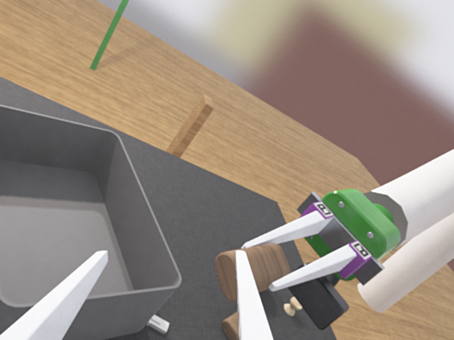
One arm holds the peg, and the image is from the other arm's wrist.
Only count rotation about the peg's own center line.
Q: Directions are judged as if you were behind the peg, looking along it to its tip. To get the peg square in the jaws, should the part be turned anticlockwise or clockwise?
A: Clockwise
